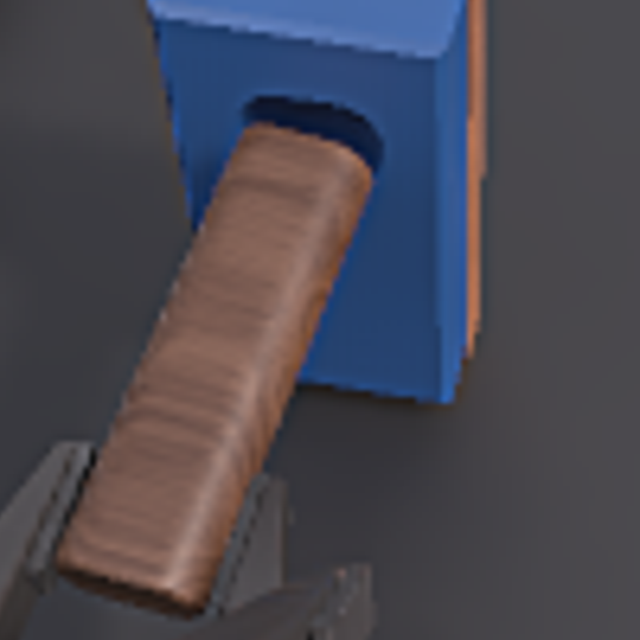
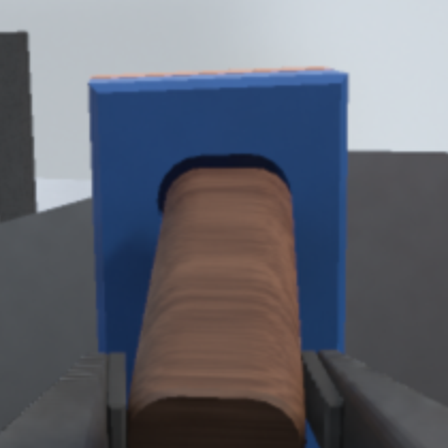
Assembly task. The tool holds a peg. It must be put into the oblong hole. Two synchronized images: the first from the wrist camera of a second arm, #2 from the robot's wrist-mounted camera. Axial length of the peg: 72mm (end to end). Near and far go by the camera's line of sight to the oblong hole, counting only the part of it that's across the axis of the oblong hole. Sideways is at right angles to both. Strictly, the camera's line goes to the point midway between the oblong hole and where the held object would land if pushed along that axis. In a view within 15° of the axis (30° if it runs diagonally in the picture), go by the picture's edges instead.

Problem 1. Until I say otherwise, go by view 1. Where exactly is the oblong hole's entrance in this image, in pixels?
(310,139)

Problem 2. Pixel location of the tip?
(308,157)

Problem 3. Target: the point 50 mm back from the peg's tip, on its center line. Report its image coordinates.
(186,450)

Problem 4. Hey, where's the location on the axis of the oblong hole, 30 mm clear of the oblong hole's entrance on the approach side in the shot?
(256,283)

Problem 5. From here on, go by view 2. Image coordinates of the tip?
(228,204)

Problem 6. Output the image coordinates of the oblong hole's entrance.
(224,199)

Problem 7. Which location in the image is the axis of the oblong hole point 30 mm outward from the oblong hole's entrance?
(241,229)

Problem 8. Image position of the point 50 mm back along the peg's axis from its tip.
(219,349)

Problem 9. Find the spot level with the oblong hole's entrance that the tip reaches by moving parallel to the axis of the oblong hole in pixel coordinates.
(226,201)

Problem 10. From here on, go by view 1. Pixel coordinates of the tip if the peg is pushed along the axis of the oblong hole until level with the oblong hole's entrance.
(313,142)

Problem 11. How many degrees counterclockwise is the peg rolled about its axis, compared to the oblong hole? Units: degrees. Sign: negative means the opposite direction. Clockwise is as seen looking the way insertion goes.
-1

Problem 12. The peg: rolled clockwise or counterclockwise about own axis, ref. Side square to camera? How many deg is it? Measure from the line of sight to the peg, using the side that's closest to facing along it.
counterclockwise, 20°

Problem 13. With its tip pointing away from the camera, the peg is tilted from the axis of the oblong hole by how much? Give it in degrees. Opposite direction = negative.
-15

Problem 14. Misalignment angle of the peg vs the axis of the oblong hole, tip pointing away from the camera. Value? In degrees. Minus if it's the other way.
-15

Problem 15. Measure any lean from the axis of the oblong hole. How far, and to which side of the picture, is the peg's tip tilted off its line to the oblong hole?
2° to the right
